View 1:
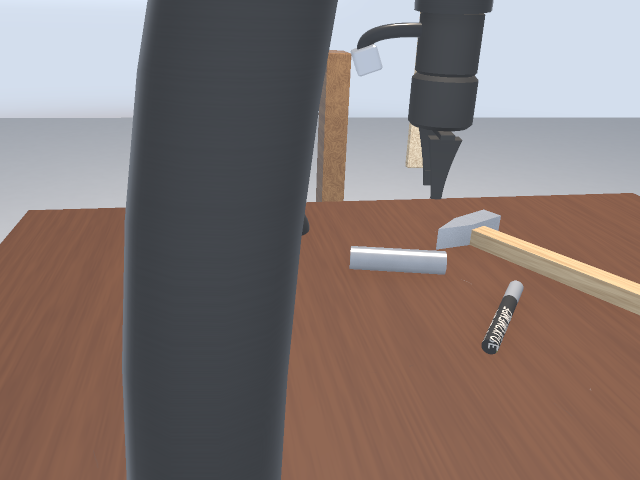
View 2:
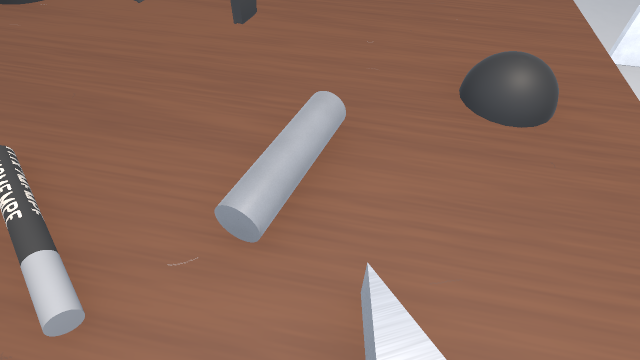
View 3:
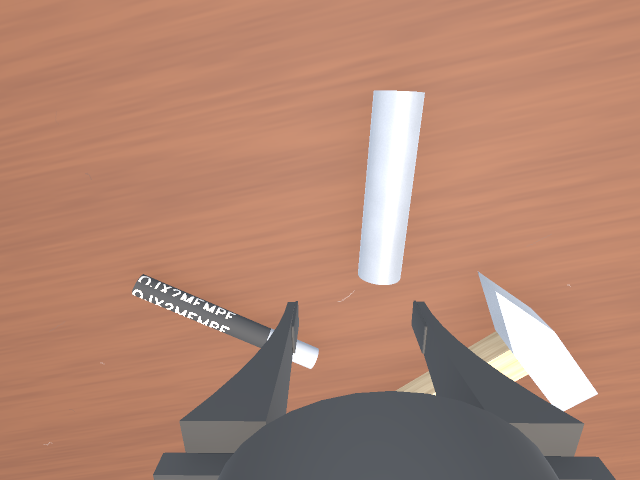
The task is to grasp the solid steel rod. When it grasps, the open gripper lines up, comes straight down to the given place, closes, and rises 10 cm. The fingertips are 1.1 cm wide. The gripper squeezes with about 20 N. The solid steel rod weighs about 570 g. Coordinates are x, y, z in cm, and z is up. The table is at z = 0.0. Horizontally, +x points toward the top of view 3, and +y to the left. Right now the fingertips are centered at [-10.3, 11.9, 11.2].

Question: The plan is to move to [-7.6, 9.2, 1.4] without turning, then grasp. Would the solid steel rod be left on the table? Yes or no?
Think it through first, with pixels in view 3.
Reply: Open fingertips: [352, 190] and [425, 189]
Their height above the table: 1.4 cm
Way in: clear.
The fingers overlap it by 1.5 cm from their tips.
Width at the pads: 2.8 cm
Once gripped, the pads press on it head-on.
Weight: about 570 g
Center of mass: [388, 191], 0.1 cm horizontally from the middle of where it's gripped
The pads can hold that.
Answer: No
